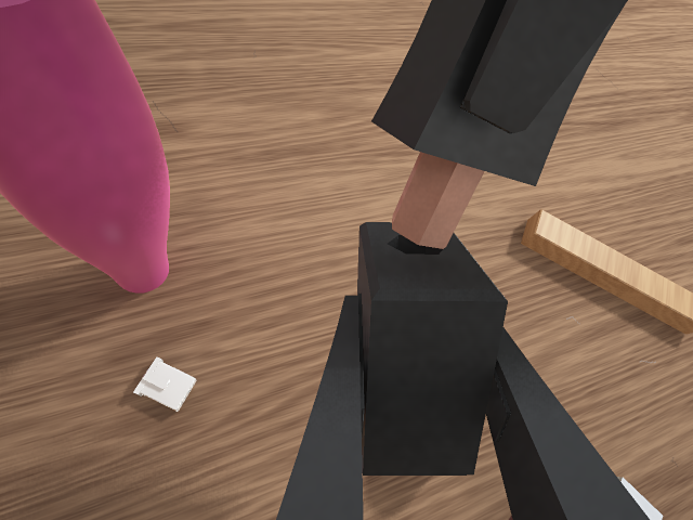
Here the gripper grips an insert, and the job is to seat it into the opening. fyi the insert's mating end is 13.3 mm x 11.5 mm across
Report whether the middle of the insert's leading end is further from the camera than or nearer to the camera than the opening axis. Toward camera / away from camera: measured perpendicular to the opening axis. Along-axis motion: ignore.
nearer

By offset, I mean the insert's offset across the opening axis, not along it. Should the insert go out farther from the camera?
Yes

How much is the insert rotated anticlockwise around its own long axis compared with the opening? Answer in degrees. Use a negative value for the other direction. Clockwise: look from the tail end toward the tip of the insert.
22
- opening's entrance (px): (417, 244)
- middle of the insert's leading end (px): (417, 233)
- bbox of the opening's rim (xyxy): [388, 235, 446, 254]
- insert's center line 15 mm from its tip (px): (449, 164)
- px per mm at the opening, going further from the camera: 1.5
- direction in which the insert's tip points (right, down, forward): [-0.34, 0.84, 0.42]
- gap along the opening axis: 6.7 mm
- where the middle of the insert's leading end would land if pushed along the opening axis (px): (414, 263)
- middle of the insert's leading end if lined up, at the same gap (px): (420, 217)
